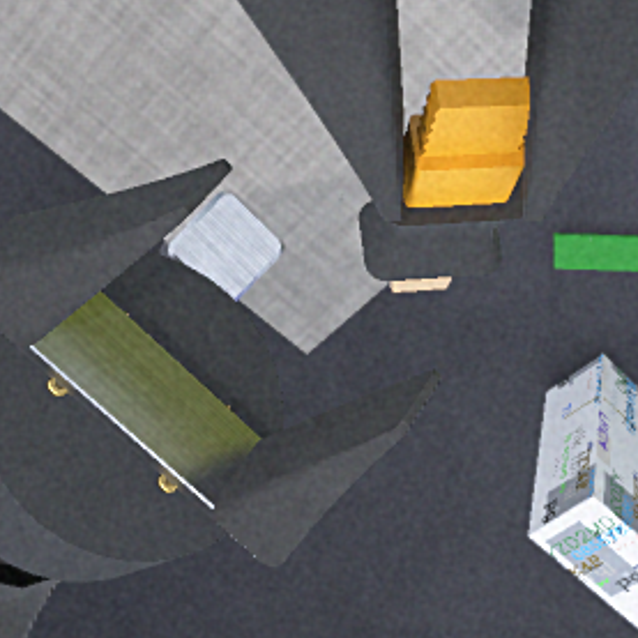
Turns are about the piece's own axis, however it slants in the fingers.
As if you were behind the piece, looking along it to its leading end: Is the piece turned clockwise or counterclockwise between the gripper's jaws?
Counterclockwise
